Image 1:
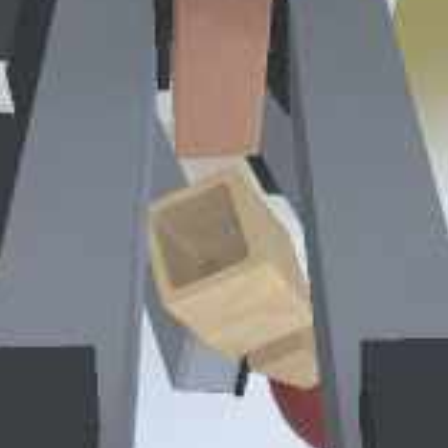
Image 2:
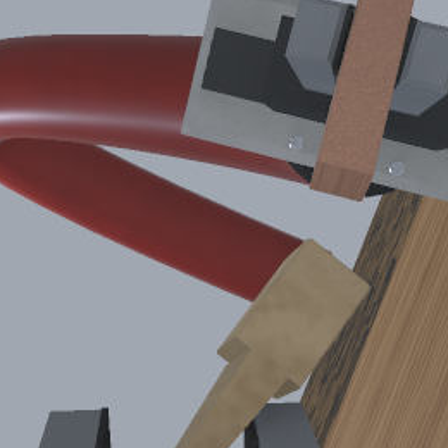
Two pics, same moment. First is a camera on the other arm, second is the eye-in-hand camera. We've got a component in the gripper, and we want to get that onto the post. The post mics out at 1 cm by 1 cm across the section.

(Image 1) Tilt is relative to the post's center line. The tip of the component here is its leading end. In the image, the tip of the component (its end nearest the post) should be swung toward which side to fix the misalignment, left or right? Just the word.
right
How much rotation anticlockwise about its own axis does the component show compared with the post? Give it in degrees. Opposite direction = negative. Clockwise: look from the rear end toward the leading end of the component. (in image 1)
-12
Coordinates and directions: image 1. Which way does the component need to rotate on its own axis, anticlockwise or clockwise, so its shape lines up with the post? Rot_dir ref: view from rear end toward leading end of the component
anticlockwise
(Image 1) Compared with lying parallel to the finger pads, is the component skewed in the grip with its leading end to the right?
no
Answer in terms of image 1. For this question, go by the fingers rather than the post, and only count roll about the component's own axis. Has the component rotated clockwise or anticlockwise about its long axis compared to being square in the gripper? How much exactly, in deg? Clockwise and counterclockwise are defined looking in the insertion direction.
clockwise, 14°
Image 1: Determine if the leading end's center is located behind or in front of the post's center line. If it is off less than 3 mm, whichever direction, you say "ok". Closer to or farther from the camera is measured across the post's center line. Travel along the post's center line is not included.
in front
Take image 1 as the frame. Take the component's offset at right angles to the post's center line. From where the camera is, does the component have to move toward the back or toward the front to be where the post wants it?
back
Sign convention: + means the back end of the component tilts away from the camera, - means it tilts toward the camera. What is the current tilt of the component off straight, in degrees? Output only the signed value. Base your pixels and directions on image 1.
+3
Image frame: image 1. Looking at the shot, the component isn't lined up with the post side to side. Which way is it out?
Left
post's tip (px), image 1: [214, 119]
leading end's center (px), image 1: [200, 235]
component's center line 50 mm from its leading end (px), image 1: [309, 348]
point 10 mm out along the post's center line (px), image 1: [212, 157]
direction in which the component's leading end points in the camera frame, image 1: [-0.32, -0.55, -0.77]
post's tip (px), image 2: [340, 182]
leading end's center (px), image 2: [326, 272]
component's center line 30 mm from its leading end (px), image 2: [234, 400]
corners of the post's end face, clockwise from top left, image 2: [317, 161], [374, 175], [361, 202], [308, 188]
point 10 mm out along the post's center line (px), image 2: [328, 231]
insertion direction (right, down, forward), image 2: [0.26, -0.92, 0.29]
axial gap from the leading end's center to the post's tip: 13.7 mm
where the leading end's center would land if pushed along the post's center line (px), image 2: [342, 207]
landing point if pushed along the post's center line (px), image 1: [201, 187]
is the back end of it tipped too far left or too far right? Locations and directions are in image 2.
left
